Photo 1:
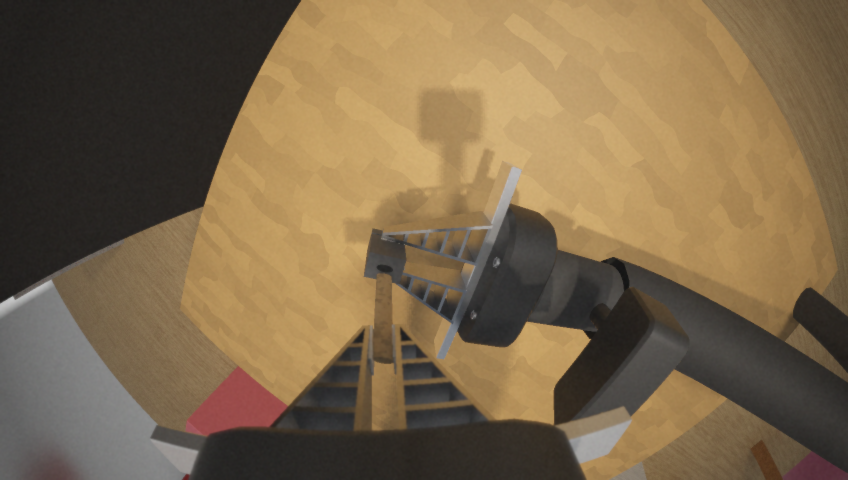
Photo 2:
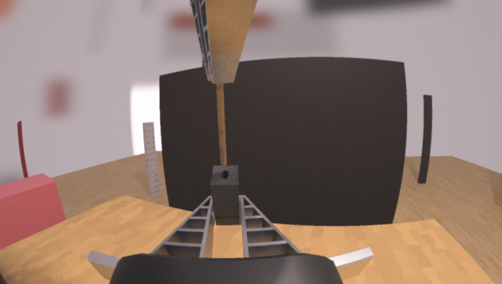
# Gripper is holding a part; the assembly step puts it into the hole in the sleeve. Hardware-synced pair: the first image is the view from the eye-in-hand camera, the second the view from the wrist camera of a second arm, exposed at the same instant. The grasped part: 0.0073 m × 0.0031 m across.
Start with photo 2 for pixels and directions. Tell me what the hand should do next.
It's lined up and straight, so slide it straight in.
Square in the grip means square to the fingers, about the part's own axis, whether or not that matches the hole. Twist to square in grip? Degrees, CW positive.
-17°
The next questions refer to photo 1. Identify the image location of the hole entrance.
[384, 268]
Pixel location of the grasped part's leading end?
[384, 276]
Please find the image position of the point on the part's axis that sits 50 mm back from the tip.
[383, 349]
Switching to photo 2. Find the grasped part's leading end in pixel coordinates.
[223, 162]
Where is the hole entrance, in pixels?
[225, 174]
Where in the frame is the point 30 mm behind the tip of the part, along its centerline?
[220, 106]
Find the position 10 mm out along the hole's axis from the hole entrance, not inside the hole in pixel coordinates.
[224, 158]
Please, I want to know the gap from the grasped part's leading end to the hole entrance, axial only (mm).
7 mm
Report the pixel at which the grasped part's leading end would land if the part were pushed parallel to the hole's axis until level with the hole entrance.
[224, 174]
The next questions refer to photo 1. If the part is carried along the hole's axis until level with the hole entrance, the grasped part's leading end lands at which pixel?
[384, 268]
